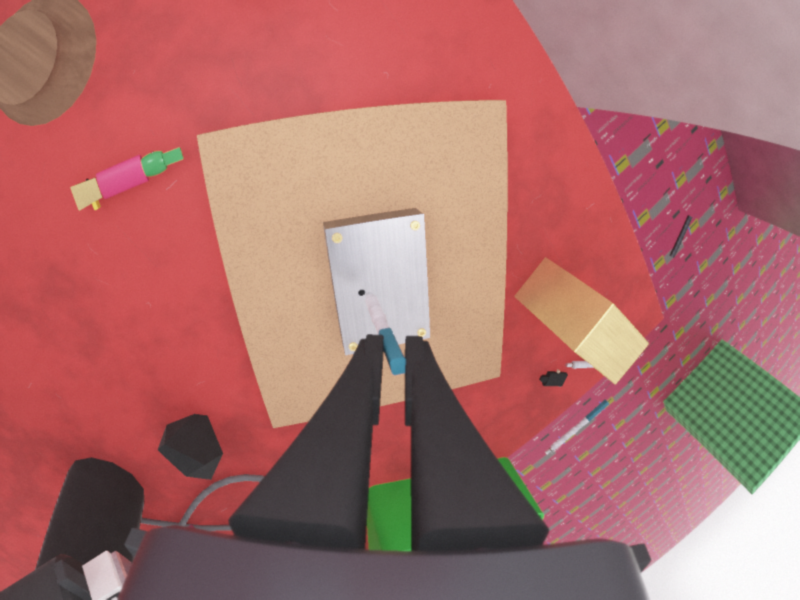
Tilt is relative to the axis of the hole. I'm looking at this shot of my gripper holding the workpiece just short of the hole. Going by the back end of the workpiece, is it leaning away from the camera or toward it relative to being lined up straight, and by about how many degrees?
Toward the camera, 8°
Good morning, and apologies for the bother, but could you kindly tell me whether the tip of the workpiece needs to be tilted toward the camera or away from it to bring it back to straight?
Toward
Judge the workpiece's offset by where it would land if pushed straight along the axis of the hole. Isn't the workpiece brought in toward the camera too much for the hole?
Yes
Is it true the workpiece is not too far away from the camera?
Yes
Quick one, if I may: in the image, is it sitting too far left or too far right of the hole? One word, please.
right
